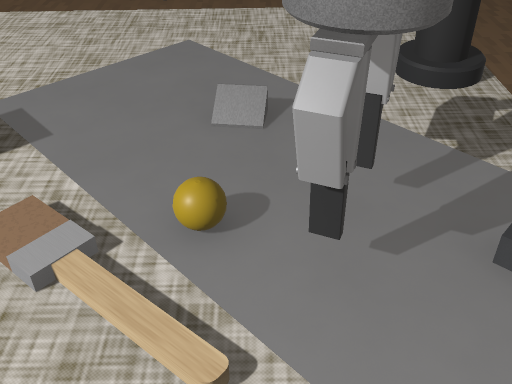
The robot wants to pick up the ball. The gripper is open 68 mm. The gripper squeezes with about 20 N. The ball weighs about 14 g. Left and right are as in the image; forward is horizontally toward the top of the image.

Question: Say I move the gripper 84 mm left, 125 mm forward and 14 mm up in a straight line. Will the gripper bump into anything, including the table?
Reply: No.
